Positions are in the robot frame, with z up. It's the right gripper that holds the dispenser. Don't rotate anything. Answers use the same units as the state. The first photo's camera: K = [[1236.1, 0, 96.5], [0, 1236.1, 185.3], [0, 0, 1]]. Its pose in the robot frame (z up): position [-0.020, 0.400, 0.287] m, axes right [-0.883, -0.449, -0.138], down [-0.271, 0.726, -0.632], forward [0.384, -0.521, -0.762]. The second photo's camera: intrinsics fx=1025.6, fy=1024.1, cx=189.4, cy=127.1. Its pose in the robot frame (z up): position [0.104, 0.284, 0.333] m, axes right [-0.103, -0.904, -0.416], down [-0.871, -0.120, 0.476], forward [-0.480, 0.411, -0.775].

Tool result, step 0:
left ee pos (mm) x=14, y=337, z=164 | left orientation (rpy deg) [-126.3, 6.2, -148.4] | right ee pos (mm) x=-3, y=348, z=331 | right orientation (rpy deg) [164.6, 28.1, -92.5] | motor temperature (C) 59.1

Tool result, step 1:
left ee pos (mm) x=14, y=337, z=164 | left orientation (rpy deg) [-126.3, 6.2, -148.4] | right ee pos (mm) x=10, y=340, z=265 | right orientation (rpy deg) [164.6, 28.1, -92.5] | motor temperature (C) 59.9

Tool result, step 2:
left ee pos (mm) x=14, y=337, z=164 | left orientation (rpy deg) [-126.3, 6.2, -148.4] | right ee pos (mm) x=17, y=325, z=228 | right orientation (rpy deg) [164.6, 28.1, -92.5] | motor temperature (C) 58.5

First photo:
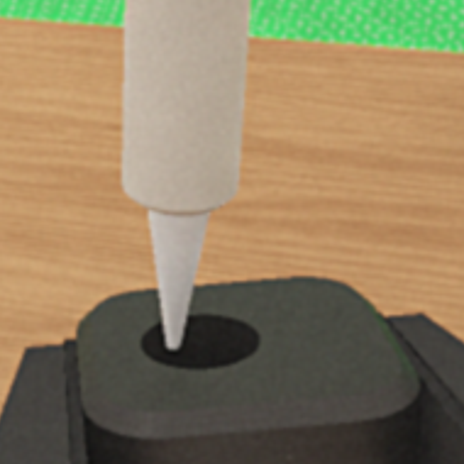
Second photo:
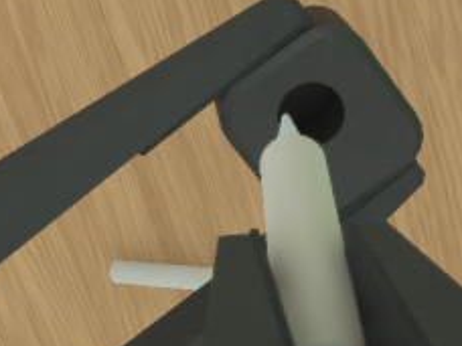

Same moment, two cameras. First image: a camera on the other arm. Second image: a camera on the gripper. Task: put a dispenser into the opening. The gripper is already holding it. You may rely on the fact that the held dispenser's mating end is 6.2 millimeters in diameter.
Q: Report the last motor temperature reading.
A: 58.5 C
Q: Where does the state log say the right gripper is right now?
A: x=17, y=325, z=228
